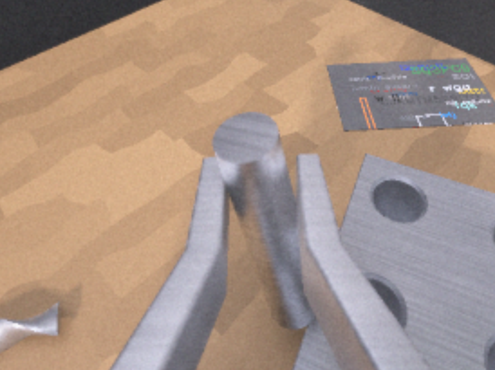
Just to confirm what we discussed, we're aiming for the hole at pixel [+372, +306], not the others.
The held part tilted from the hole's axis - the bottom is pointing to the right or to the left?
right

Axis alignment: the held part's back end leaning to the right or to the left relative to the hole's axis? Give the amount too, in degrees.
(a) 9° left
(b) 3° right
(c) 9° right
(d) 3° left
a
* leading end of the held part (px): (293, 301)
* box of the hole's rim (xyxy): [341, 276, 403, 339]
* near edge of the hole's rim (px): (370, 338)
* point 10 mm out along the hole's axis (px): (375, 287)
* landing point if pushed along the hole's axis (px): (293, 307)
